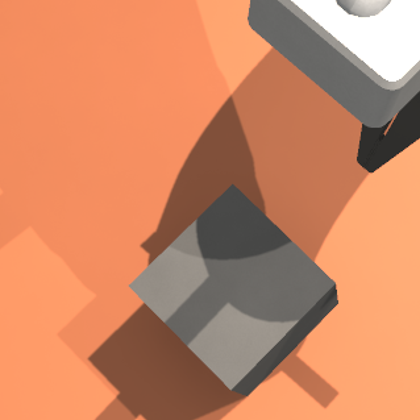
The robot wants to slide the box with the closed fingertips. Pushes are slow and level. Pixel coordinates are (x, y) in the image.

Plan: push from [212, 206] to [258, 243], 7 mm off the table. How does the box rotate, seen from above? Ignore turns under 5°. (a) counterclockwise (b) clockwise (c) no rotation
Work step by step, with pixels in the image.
In the image, it goes mostly right.
The center of mass is at [240, 295]. Projected to the push's height, it's at [247, 303].
The push's line passes above the center of mass.
Pushing right, above the center of mass, turns it clockwise.
Answer: b
